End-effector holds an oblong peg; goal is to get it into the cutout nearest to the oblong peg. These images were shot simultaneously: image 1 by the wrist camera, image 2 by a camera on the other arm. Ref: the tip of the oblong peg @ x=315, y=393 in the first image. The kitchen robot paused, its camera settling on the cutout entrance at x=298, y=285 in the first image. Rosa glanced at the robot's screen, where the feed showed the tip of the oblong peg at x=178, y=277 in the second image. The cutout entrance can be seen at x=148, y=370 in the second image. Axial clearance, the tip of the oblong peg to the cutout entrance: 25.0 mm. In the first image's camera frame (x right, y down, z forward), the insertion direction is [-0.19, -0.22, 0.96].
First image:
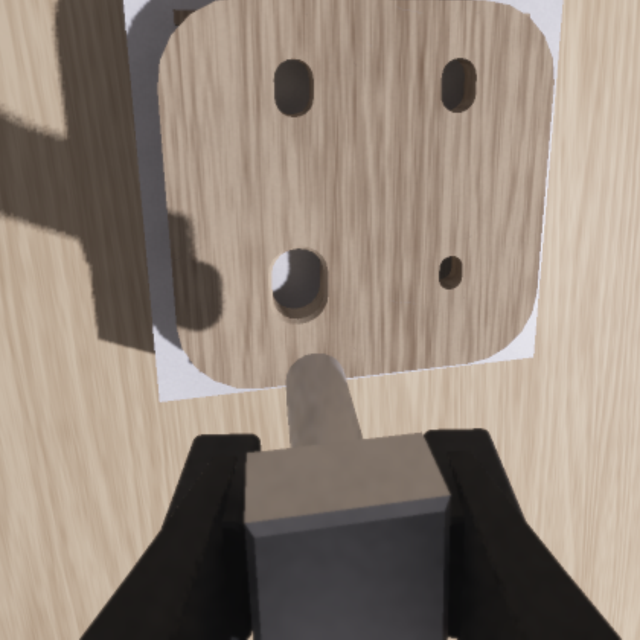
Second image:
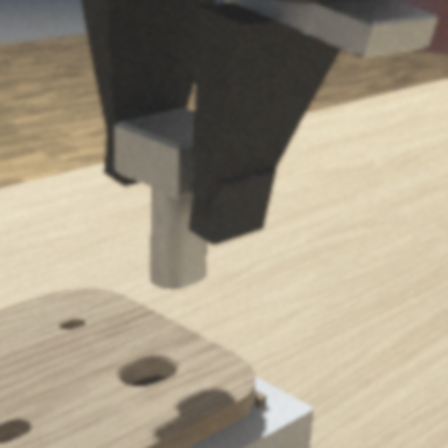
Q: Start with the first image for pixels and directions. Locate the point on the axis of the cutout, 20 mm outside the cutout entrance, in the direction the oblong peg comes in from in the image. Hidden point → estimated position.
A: x=311, y=327
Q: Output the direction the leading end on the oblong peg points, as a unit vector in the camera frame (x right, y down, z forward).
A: [-0.14, -0.20, 0.97]
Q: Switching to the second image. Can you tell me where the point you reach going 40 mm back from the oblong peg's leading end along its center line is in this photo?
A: x=182, y=127
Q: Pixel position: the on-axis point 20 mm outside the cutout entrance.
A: x=147, y=305
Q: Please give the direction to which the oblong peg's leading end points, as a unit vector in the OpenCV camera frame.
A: [-0.02, 0.83, 0.55]
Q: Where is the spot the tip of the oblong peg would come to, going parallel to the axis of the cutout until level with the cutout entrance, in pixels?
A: x=178, y=358
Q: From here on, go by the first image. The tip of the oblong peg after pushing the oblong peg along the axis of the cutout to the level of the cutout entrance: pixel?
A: x=299, y=329
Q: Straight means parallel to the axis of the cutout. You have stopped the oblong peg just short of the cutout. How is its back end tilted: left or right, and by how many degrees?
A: Left, 3°
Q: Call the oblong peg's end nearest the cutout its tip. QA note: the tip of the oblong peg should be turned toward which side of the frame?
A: Left
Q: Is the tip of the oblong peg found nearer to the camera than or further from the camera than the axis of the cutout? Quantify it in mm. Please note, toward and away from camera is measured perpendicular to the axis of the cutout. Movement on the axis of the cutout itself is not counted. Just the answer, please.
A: further, 10.4 mm
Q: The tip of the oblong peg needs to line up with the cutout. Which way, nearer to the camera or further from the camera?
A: nearer
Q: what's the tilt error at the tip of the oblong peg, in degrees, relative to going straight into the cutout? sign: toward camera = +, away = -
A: -2°
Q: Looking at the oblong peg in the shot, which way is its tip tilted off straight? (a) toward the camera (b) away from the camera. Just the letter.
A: b
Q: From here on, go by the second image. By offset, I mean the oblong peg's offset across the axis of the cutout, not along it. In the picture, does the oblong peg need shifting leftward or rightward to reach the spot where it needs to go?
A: It needs shifting leftward.
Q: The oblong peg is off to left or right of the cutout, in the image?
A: Right
